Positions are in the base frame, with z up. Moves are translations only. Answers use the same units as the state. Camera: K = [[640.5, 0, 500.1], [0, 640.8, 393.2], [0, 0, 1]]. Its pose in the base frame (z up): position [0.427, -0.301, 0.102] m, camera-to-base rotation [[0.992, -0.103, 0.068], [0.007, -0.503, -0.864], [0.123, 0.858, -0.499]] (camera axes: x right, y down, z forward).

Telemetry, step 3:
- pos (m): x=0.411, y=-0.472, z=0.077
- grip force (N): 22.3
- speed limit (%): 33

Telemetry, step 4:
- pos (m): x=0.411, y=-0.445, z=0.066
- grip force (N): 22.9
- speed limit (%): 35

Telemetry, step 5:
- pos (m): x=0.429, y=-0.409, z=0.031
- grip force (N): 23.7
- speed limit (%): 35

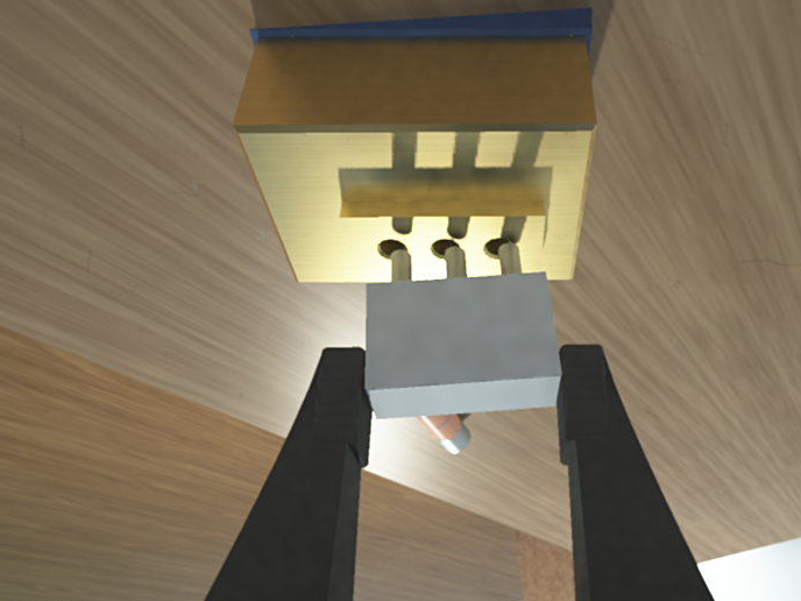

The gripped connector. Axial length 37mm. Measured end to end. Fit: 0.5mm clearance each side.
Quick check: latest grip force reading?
23.7 N
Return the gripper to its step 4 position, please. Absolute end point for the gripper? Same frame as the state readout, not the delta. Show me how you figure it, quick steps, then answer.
Now at x=0.429, y=-0.409, z=0.031
Move by x=-0.018, y=-0.036, z=0.035
x: 0.429 - 0.018 = 0.411
y: -0.409 - 0.036 = -0.445
z: 0.031 + 0.035 = 0.066
=> x=0.411, y=-0.445, z=0.066
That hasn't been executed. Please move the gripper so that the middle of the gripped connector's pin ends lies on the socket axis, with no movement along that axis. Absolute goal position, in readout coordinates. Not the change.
x=0.427, y=-0.410, z=0.031
